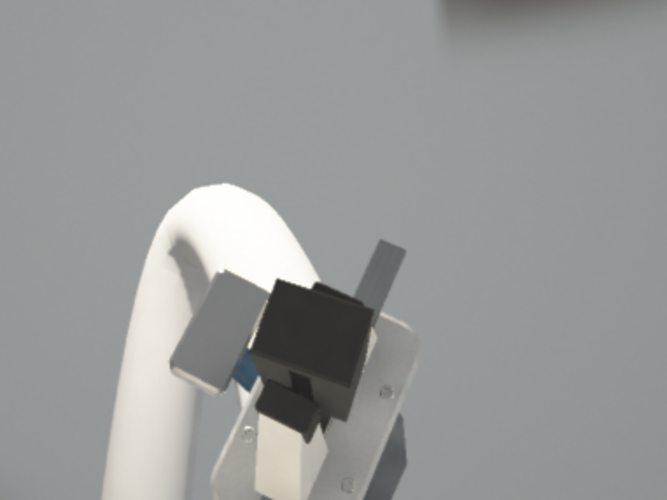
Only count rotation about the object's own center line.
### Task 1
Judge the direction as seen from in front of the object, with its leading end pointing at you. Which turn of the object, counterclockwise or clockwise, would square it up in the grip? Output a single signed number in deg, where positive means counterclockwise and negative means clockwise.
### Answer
-6
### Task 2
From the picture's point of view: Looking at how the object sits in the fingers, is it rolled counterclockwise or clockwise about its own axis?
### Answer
Counterclockwise
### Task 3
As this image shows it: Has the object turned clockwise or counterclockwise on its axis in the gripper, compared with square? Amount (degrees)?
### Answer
6° counterclockwise
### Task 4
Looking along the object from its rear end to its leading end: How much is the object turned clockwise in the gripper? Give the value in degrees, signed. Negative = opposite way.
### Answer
6
